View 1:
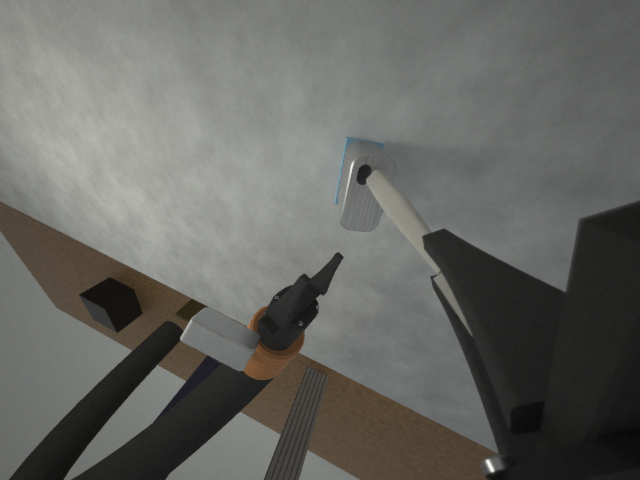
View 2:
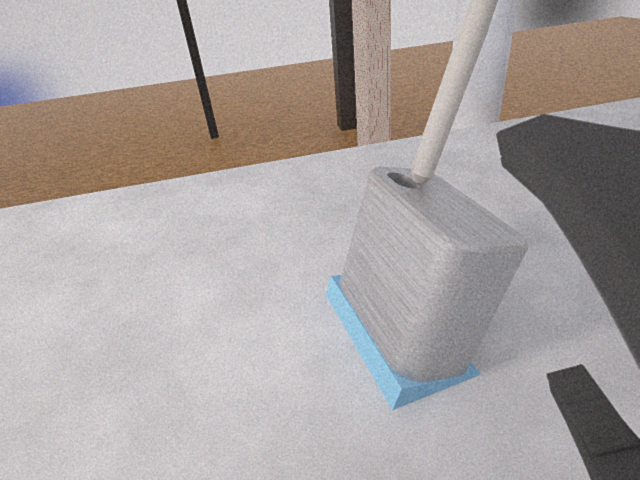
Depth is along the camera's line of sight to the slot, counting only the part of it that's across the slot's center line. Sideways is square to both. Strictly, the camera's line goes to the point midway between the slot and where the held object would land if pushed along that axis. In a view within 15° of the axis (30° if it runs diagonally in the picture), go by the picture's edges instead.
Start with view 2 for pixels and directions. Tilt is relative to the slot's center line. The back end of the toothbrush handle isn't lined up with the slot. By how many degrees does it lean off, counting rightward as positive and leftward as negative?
+2°

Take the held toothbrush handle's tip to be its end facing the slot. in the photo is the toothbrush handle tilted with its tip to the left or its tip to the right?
left

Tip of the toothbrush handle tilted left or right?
Left

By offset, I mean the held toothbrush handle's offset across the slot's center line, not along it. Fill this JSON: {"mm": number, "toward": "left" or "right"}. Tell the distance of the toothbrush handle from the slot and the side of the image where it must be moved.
{"mm": 6, "toward": "left"}

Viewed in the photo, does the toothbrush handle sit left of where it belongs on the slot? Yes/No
No

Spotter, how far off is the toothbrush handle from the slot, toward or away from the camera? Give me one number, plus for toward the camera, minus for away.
-5 mm

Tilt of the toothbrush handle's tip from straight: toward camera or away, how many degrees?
Toward, 3°
